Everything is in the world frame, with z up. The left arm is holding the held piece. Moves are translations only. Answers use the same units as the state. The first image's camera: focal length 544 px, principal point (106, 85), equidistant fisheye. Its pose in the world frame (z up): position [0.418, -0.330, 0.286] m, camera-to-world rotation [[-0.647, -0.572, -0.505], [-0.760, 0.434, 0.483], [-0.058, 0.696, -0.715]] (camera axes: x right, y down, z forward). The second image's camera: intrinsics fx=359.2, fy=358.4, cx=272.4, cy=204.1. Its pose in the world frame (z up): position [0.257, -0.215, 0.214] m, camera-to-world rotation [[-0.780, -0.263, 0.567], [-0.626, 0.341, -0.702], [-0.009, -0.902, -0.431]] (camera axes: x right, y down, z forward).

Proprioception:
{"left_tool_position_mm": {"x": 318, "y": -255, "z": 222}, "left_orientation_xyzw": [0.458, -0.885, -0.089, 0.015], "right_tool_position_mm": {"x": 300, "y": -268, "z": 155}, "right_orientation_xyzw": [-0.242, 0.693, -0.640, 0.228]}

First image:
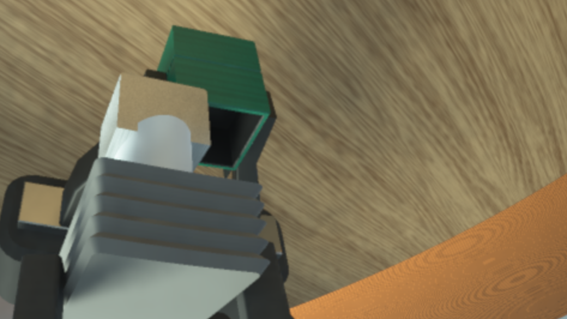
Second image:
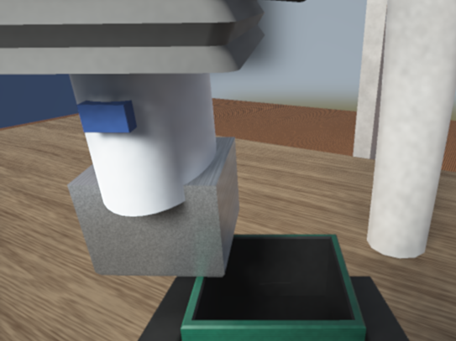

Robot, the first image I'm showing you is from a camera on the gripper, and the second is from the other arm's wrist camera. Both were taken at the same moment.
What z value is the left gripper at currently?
222
